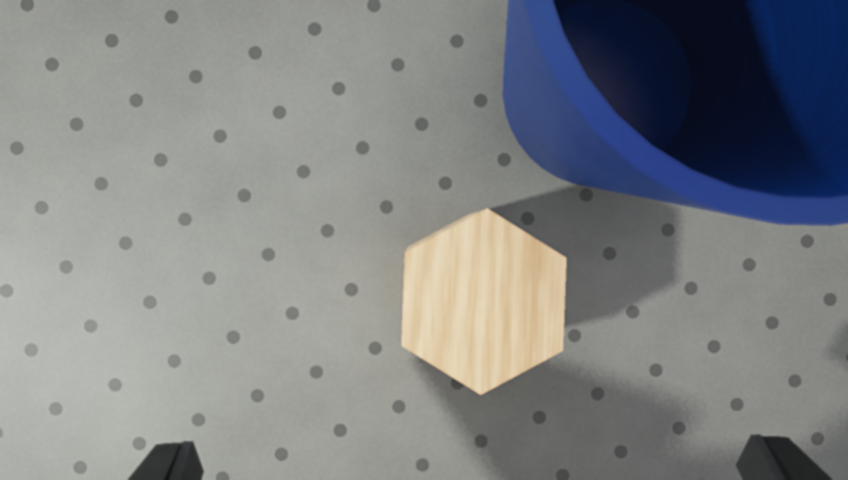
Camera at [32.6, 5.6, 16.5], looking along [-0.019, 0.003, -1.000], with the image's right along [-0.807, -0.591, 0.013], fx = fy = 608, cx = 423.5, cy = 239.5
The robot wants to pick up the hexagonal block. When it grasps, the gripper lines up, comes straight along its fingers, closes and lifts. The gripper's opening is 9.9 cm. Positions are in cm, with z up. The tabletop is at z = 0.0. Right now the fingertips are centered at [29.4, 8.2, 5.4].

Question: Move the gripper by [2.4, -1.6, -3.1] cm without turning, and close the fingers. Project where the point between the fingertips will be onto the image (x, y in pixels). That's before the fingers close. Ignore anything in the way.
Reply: [416, 289]

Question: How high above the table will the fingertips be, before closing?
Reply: 2.3 cm

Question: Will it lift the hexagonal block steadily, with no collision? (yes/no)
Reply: yes
